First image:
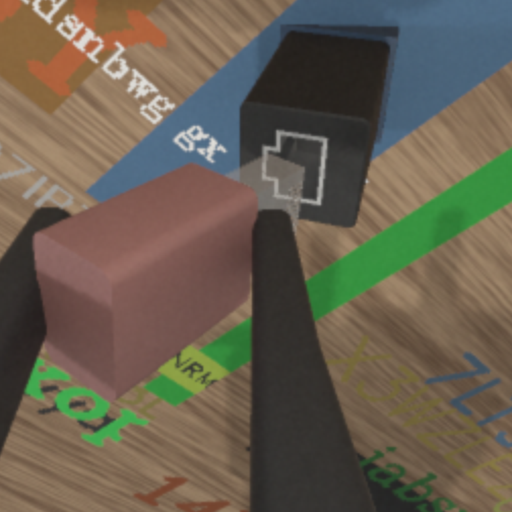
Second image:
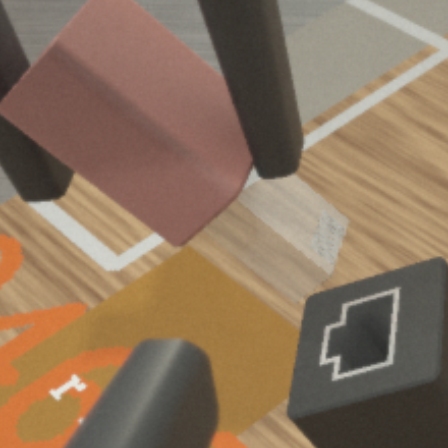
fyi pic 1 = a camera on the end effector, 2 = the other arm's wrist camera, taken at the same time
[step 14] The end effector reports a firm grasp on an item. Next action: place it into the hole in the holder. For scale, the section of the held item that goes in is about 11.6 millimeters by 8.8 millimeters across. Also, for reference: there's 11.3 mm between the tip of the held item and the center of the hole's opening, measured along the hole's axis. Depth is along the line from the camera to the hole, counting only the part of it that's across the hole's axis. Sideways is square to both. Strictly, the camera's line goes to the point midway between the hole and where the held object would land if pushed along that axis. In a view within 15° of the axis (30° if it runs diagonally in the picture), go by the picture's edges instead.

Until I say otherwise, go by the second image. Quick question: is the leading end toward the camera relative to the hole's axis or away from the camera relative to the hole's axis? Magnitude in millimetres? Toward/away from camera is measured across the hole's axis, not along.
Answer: Away, 2.2 mm

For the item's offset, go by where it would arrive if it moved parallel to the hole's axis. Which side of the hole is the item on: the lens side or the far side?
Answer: the far side

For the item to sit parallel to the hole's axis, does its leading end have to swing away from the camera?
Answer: Yes

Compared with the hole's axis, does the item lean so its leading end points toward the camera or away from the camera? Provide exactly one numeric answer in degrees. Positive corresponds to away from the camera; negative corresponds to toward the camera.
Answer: -18.3

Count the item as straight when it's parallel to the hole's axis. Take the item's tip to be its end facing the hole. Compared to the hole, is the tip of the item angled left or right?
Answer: Right.

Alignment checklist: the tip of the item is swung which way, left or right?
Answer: right
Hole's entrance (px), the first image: (299, 168)
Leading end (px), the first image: (282, 194)
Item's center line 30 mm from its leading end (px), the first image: (137, 281)
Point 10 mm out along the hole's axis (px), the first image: (285, 202)
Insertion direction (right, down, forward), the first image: [0.27, -0.56, 0.78]
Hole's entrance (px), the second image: (367, 333)
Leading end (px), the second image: (324, 262)
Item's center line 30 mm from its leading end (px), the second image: (121, 98)
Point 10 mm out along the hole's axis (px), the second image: (329, 282)
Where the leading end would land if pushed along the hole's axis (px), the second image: (366, 320)
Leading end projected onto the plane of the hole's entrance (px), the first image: (298, 156)
